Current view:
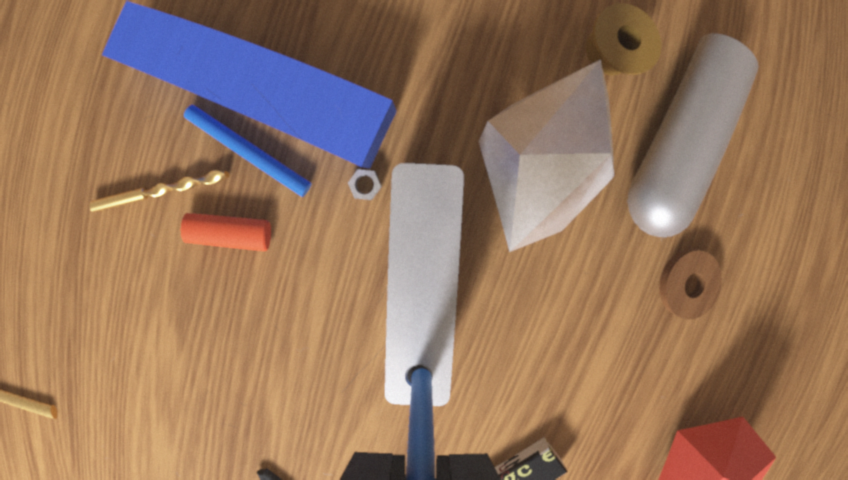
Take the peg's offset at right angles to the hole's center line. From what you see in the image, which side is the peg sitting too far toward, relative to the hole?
The right
